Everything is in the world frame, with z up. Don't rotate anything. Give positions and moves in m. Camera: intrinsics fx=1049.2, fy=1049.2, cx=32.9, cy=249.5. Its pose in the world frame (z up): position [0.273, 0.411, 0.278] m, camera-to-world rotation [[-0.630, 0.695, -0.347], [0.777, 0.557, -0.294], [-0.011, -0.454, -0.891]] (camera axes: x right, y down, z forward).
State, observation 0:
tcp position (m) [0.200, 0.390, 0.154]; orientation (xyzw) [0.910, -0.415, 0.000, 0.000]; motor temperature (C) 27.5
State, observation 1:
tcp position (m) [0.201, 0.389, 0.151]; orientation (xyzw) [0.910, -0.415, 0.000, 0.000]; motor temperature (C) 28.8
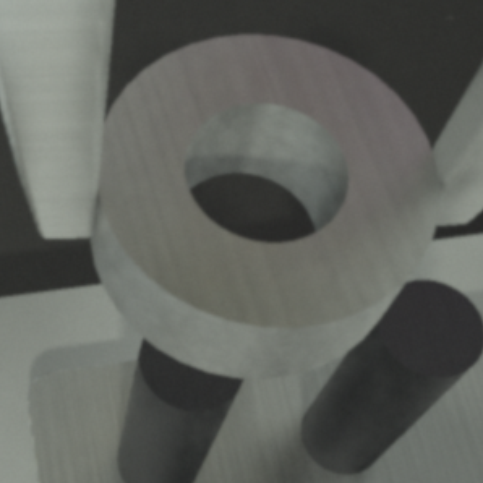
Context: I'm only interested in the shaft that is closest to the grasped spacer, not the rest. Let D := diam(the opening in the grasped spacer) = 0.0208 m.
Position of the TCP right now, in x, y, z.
[0.201, 0.389, 0.151]
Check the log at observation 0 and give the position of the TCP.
[0.200, 0.390, 0.154]
